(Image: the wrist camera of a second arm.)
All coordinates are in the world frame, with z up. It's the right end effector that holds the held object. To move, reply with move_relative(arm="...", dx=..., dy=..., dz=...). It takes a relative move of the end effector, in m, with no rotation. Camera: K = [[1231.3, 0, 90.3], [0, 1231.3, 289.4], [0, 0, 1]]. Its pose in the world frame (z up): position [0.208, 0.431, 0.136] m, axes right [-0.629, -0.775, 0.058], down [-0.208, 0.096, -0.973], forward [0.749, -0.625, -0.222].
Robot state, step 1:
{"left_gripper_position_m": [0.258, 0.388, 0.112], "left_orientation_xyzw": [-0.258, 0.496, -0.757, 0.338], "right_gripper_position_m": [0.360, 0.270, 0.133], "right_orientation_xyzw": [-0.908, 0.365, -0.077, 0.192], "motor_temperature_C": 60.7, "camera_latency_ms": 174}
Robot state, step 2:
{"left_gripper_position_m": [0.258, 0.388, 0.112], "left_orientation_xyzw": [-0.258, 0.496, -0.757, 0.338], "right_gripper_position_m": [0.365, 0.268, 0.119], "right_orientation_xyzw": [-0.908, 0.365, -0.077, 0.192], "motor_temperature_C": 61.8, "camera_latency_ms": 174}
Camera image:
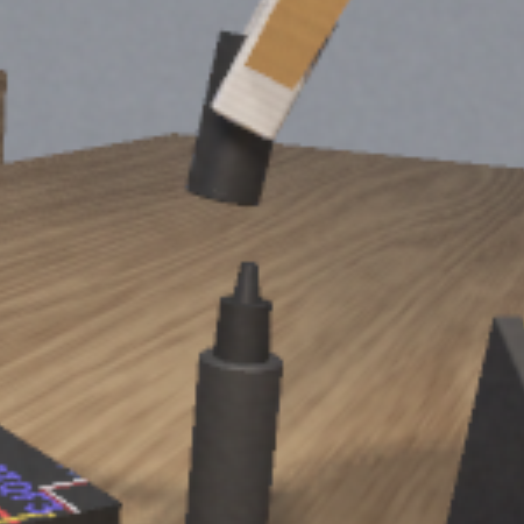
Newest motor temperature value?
61.8 C
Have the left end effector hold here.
move_relative(arm="left", dx=0.000, dy=0.000, dz=0.000)
